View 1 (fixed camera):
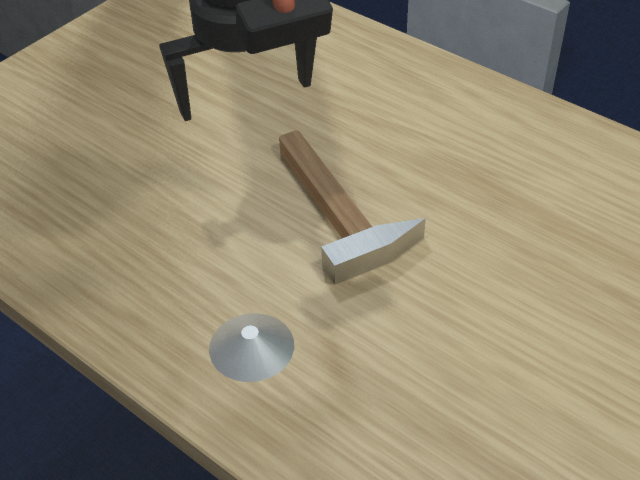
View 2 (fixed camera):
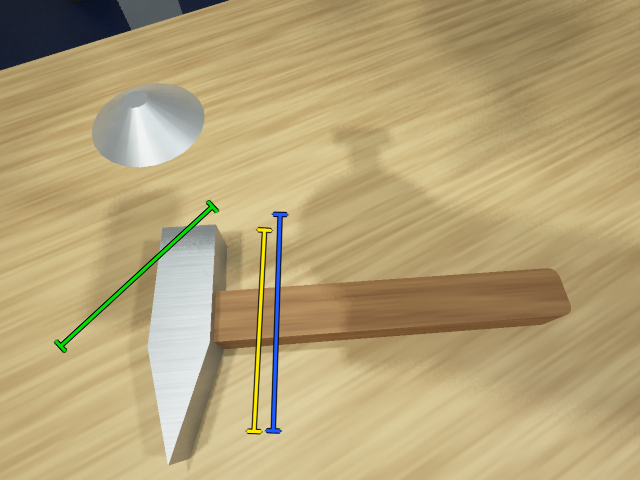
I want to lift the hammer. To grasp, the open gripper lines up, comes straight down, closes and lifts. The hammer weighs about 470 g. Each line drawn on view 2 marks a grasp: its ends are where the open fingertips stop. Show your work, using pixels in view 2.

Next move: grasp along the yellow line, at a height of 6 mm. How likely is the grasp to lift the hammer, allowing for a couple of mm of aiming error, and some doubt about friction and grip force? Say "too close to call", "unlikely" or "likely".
Open fingertips: (264, 230) and (254, 431)
Way in: clear.
The fingers overlap it by 14 mm from their tips.
Width at the pads: 23 mm
Once gripped, the pads press on it head-on.
Weight: about 470 g
Center of mass: (210, 313), 23 mm horizontally from the middle of where it's gripped
The pads can hold that.
Answer: likely
